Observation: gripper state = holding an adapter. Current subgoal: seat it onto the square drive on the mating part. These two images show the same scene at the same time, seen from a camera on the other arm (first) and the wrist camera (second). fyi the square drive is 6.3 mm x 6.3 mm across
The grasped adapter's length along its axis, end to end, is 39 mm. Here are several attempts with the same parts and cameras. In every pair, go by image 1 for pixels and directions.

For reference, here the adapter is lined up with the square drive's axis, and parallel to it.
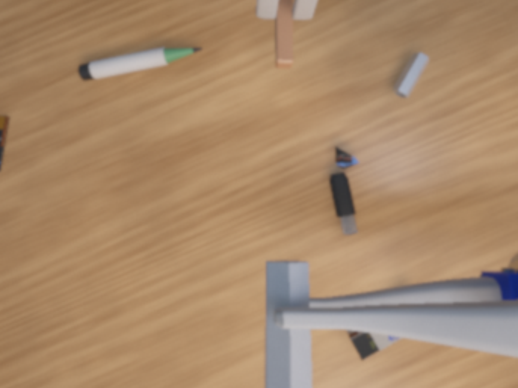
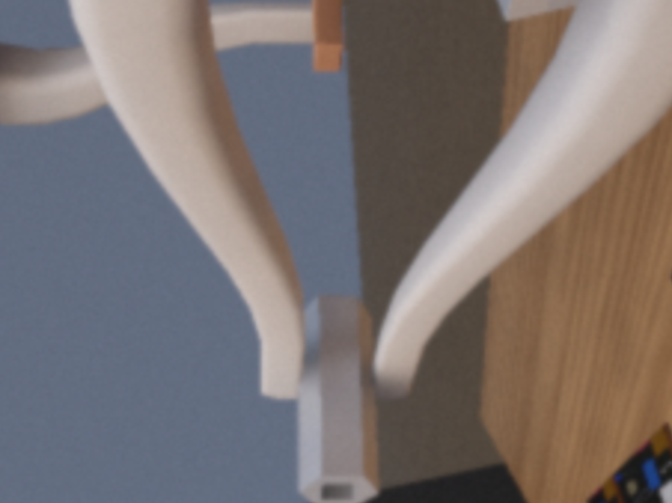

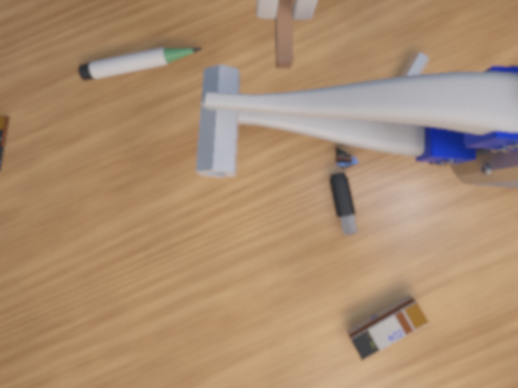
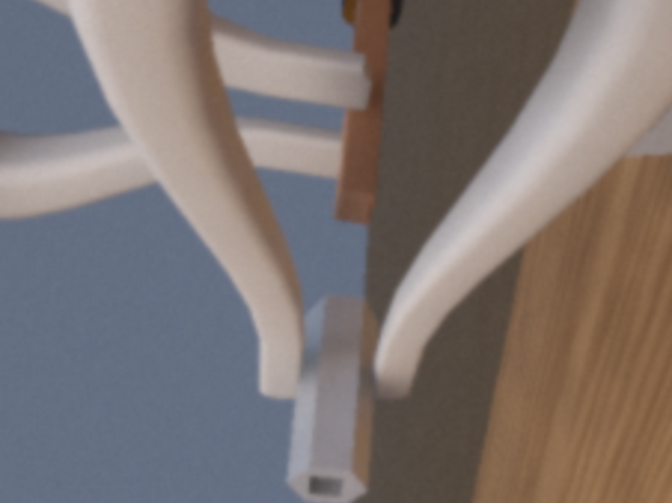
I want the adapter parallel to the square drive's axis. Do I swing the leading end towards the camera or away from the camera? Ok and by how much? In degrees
1° away

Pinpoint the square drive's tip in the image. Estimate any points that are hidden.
(284, 65)

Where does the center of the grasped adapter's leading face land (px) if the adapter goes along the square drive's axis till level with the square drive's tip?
(222, 66)

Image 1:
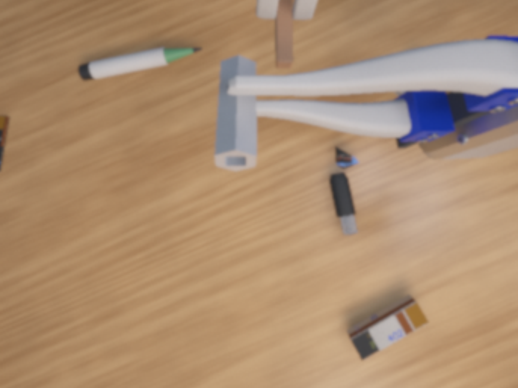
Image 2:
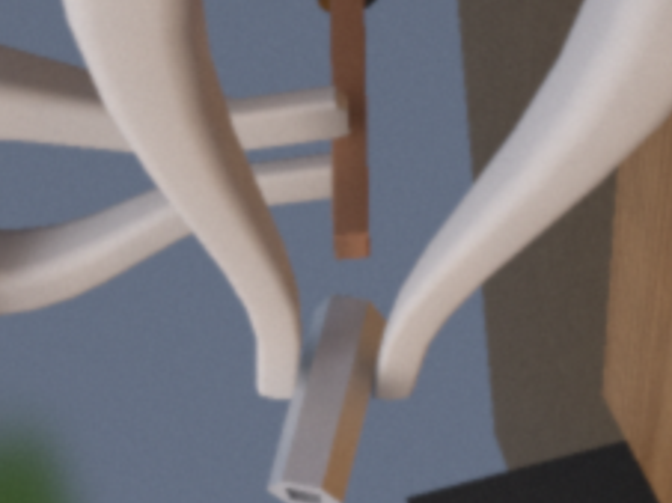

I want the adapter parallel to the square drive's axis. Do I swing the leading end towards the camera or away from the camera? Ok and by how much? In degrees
14° towards

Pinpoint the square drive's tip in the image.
(284, 65)

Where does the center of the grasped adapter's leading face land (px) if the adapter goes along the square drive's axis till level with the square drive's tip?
(238, 63)

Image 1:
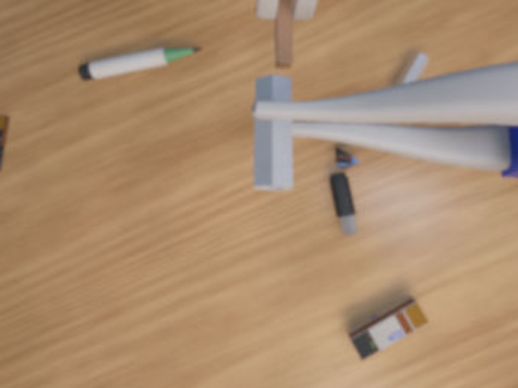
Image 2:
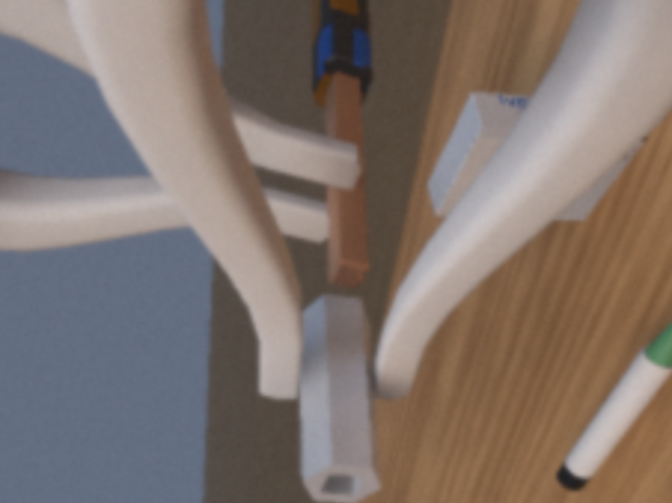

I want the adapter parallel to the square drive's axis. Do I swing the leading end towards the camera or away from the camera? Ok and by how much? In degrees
1° away

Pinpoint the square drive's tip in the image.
(284, 65)

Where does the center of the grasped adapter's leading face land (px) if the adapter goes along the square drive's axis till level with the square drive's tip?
(273, 63)

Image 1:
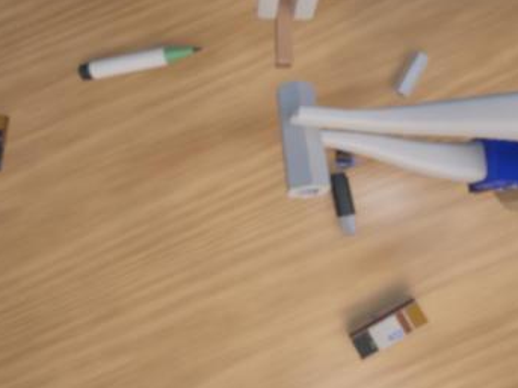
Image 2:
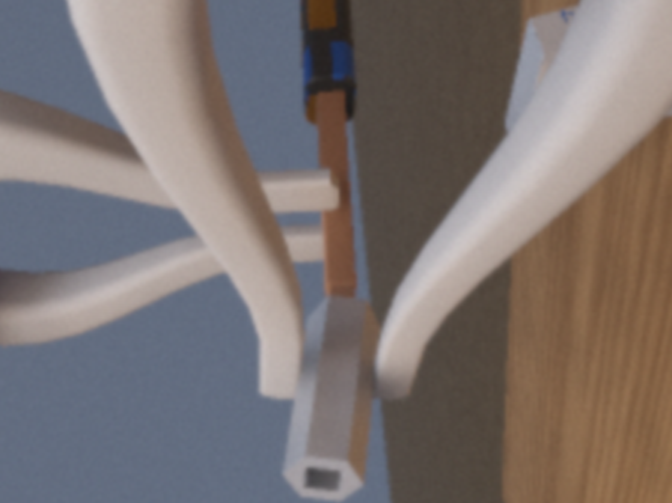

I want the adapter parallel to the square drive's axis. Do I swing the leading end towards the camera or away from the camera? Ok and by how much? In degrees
8° towards

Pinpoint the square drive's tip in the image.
(284, 65)

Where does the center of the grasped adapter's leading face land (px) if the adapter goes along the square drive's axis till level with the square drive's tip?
(293, 65)
